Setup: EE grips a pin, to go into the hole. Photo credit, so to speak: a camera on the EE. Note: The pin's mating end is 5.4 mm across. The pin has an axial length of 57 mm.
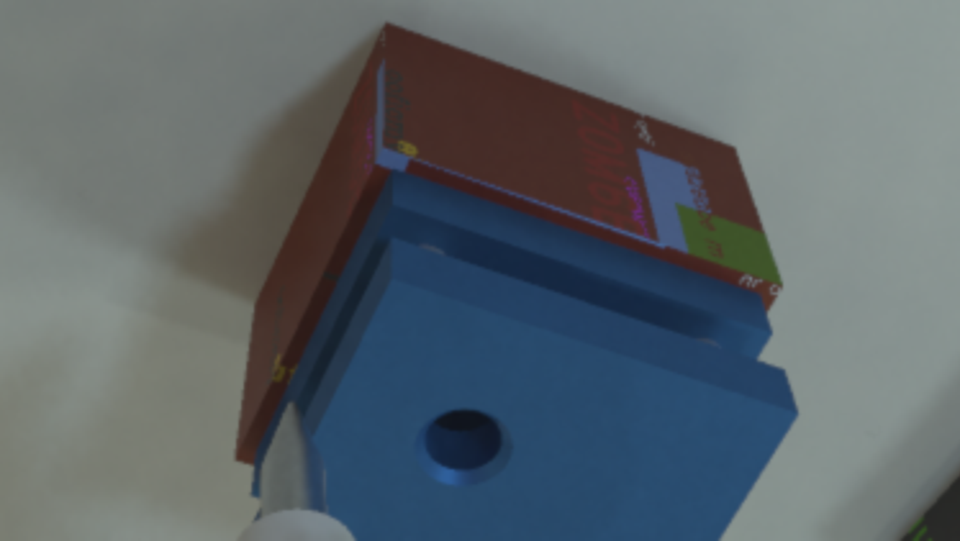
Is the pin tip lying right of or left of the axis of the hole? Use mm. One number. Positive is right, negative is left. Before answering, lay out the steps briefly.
Tip at [292, 405], hole at [463, 447]
Gap along the axis ≈ 3.7 mm
Pushed straight in, it lands at [295, 375]
Its miss has a component of 169.7 px left
Scale that way ≈ 10.94 px/mm
Offset = 169.7 / 10.94 = 15.5 mm
Final answer: -15.5

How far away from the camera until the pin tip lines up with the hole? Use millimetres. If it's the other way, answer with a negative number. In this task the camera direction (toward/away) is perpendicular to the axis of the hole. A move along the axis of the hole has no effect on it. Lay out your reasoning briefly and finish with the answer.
Tip at [292, 405], hole at [463, 447]
Gap along the axis ≈ 3.7 mm
Pushed straight in, it lands at [295, 375]
Its miss has a component of 70.6 px towards the camera
Scale that way ≈ 8.66 px/mm
Offset = 70.6 / 8.66 = 8.2 mm
Final answer: 8.2

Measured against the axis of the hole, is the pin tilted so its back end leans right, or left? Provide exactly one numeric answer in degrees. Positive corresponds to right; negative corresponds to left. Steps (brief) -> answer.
Tip at [292, 405]
10 mm back along its center line: [293, 488]
If it were straight, that would be at [284, 492]
The difference has a component of 8.6 px right
At about 12.18 px/mm, that's 8.6 / 12.18 = 0.7 mm
Its back end leans asin(0.7 / 10) = 4° that way, so its tip points left
Final answer: 4
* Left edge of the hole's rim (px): [424, 447]
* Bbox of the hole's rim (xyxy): [424, 416, 502, 478]
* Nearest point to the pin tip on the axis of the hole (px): [465, 478]
